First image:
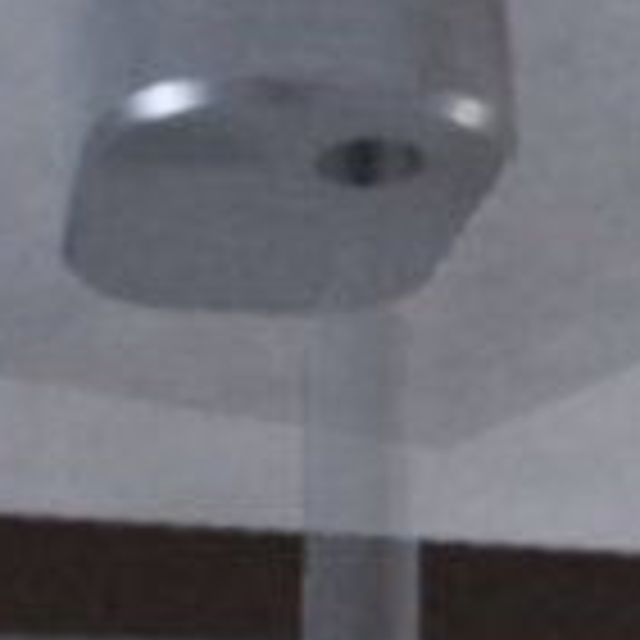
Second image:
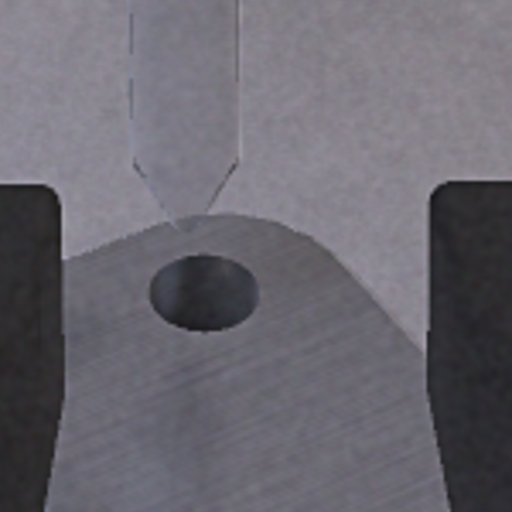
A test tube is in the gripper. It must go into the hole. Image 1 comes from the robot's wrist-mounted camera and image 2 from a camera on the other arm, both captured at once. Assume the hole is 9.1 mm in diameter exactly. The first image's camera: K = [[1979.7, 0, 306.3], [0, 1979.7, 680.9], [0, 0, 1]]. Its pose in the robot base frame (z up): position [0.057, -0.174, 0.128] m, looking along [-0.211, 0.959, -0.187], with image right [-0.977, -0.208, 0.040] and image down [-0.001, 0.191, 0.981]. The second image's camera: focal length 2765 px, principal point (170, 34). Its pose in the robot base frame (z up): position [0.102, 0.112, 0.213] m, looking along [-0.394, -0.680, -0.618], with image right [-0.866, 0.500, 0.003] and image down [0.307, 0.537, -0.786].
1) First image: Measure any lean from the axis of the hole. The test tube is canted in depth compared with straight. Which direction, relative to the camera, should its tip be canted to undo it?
Away from the camera

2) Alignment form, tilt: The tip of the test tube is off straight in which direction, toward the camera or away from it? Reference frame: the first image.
The tip is off straight by 2° toward the camera.

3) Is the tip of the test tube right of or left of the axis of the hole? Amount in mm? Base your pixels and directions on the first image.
1.2 mm left

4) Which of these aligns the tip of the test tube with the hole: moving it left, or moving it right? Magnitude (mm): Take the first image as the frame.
1.2 mm right

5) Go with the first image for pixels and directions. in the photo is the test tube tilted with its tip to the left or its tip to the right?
right

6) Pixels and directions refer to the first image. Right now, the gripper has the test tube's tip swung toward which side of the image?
Right

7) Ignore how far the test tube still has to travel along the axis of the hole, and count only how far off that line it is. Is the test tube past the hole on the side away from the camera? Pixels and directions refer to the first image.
No
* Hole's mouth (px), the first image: (370, 163)
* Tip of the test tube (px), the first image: (359, 248)
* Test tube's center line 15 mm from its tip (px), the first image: (360, 429)
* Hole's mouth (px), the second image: (204, 292)
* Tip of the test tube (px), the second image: (186, 222)
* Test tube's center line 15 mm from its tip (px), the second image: (184, 83)
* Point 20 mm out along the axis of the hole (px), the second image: (207, 104)
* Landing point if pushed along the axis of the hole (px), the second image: (185, 293)
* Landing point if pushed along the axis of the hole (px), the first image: (355, 158)
